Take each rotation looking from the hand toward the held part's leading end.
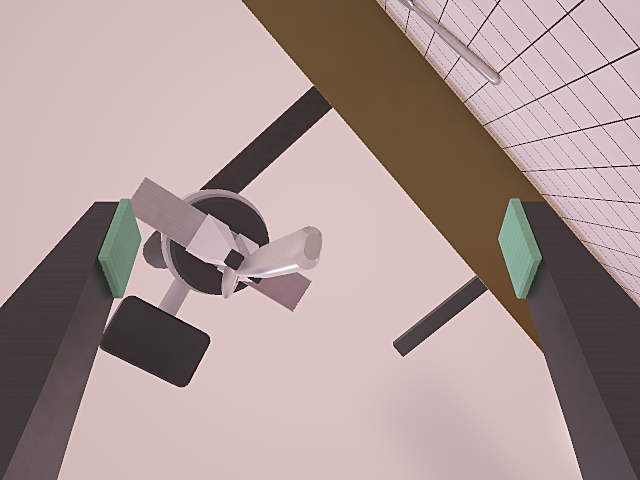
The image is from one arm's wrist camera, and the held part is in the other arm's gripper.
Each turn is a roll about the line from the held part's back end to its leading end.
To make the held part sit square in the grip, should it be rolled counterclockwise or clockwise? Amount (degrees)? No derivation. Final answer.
counterclockwise, 18 degrees

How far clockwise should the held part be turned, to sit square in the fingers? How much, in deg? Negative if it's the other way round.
-18
